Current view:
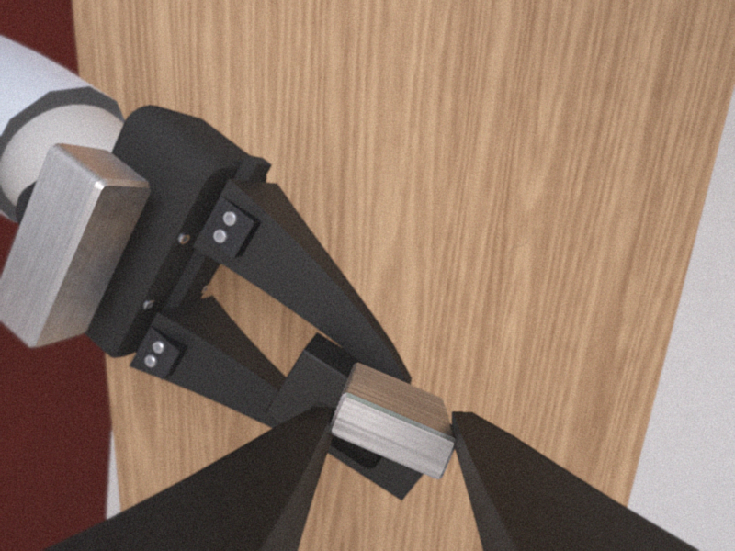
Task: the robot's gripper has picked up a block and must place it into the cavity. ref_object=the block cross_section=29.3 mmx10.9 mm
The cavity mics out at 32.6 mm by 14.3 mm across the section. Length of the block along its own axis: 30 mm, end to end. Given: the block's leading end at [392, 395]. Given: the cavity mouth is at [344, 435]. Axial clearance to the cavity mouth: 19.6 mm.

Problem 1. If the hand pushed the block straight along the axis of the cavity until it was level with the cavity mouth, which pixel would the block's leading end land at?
[399, 367]
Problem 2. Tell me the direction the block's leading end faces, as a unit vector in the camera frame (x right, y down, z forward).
[0.06, -0.05, 1.00]
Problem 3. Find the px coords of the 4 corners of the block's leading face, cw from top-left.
[356, 364], [440, 399], [429, 426], [345, 391]
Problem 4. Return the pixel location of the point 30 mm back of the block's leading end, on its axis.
[392, 436]
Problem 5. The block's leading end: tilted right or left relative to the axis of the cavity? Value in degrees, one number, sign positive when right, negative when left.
-3
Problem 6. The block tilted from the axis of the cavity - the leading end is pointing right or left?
left
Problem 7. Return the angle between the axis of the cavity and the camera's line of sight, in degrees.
37°
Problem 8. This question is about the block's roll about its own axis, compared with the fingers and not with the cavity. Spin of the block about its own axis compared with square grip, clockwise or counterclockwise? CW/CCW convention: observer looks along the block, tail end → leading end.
clockwise
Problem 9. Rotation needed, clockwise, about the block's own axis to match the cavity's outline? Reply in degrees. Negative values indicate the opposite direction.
10
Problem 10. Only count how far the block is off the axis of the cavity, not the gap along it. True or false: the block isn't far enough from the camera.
True
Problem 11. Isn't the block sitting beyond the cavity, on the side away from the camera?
No
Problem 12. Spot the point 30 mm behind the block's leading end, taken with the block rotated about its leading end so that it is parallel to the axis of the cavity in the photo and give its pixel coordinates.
[378, 458]
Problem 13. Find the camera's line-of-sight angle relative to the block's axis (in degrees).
18°
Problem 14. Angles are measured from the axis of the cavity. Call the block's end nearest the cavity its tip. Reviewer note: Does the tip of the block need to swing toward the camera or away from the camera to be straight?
The tip needs to swing 13° toward the camera.
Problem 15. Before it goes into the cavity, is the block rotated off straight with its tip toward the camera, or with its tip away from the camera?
It's rotated with its tip away from the camera.
